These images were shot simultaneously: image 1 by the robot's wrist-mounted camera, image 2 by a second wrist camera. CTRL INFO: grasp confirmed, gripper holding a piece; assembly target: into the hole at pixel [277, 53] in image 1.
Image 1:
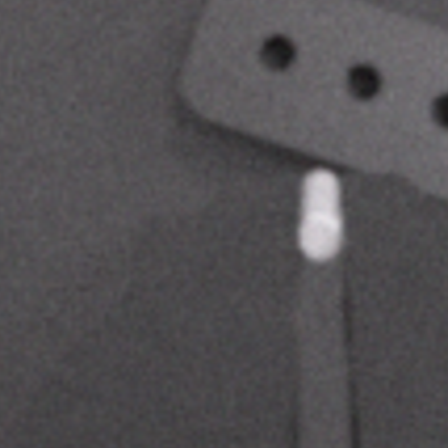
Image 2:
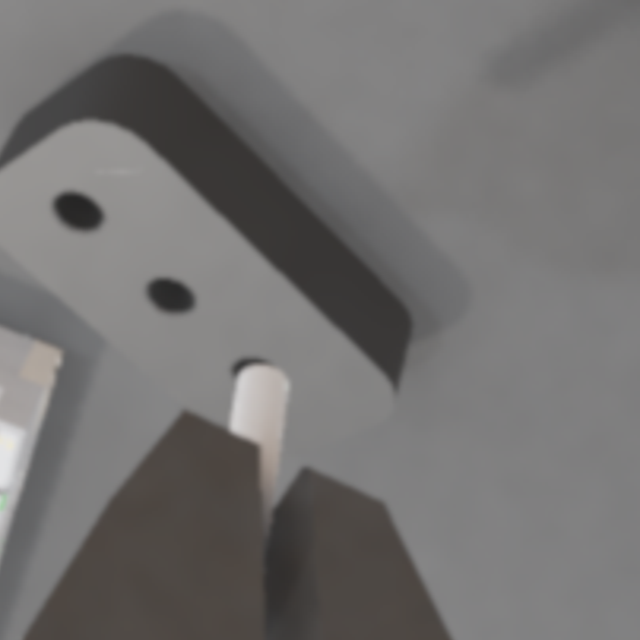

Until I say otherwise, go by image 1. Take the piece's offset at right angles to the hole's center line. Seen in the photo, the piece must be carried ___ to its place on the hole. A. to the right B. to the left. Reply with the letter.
B
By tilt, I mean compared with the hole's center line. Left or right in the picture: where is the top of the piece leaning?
Left
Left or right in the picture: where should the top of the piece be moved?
Right
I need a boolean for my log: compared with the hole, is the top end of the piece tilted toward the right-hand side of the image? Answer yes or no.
no
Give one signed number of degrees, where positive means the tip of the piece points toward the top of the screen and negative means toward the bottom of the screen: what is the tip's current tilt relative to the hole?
10
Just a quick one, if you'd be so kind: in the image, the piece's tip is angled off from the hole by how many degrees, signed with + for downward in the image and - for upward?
-10°
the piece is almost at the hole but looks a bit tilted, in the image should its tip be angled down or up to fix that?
its tip should be angled down.
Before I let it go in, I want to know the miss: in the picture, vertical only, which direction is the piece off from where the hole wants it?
Down
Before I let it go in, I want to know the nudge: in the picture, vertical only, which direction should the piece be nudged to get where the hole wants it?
Up
